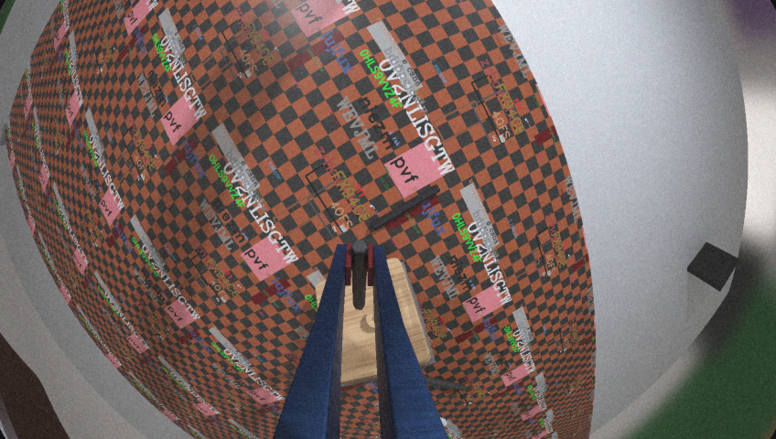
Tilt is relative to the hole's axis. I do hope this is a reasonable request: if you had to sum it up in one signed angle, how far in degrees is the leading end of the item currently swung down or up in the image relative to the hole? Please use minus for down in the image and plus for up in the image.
-4°
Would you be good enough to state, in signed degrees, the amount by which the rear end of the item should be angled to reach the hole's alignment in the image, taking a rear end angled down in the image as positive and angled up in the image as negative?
+4°
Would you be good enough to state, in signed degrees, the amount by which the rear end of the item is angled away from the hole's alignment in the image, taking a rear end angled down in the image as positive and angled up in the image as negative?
-4°
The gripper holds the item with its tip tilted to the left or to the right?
The tip is tilted to the left.
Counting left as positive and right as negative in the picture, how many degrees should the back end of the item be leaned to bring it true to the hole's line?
18°
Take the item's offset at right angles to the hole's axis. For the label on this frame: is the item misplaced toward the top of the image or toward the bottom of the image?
Bottom
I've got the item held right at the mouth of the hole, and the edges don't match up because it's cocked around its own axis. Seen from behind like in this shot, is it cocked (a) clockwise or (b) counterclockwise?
a
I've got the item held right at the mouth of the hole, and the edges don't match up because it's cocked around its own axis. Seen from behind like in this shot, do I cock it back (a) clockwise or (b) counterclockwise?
b
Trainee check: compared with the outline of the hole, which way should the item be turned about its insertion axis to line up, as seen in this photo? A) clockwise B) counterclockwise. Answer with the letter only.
B
